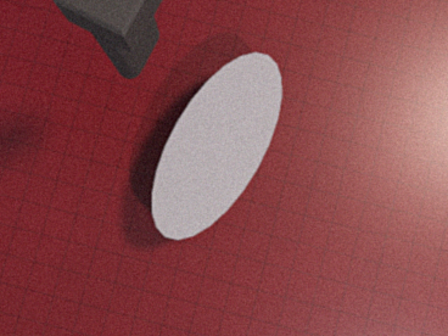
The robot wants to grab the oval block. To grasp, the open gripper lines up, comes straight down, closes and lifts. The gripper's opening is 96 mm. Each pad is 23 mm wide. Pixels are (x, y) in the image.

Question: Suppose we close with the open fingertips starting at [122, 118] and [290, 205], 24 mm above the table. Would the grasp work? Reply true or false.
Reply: true
